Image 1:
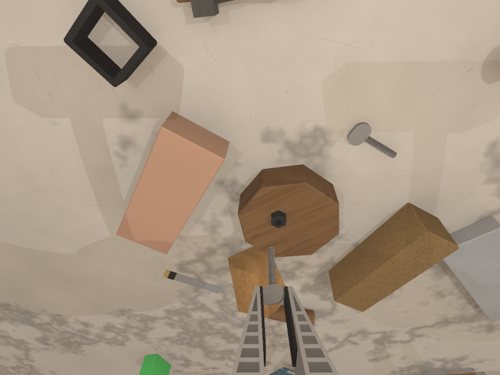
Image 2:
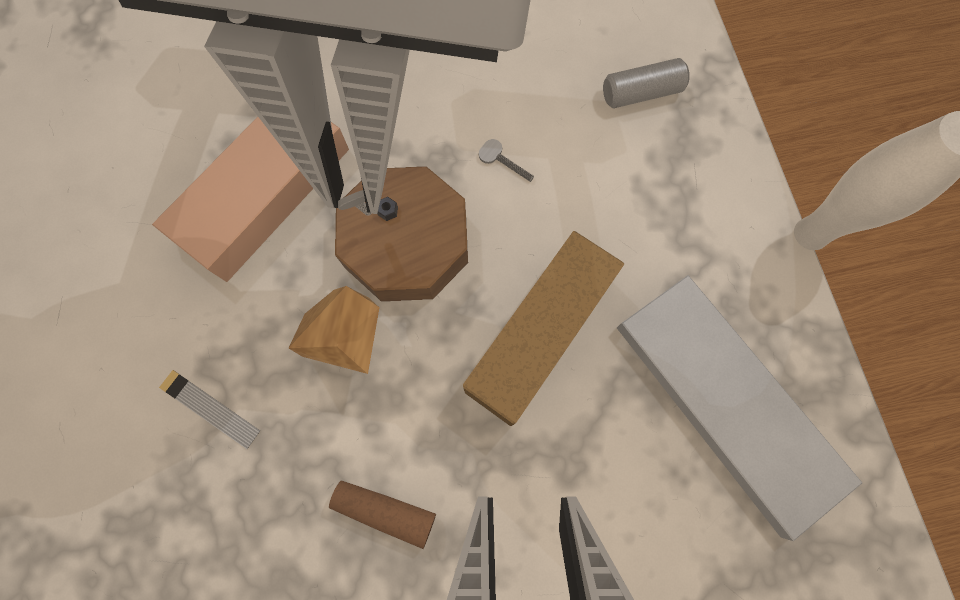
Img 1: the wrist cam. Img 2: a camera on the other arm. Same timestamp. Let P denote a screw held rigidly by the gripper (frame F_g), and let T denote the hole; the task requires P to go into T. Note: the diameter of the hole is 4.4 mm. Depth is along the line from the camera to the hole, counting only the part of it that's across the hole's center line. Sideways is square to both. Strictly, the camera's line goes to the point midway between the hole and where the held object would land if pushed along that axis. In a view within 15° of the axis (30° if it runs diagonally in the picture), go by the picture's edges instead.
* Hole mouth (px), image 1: (278,222)
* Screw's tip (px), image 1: (271,248)
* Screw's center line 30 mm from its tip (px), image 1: (272,299)
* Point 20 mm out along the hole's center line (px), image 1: (279,246)
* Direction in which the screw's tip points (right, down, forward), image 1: [0.02, -0.77, 0.64]
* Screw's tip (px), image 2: (368,211)
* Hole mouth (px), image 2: (386,206)
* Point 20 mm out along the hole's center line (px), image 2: (378,187)
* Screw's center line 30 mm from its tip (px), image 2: (352,198)
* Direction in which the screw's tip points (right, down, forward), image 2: [0.00, 0.01, 1.00]
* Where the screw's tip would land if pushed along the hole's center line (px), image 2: (373,222)
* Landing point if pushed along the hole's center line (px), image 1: (271,232)
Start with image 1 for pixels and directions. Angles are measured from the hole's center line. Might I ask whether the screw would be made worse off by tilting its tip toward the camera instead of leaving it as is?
Yes
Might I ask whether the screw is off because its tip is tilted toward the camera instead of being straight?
Yes
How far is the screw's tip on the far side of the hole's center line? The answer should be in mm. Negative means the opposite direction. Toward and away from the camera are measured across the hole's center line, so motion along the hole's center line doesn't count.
8.7
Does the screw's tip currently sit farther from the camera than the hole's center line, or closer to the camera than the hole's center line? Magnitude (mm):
Farther, 8.7 mm
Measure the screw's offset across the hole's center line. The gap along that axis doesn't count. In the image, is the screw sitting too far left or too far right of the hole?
Left
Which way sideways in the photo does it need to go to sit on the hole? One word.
right
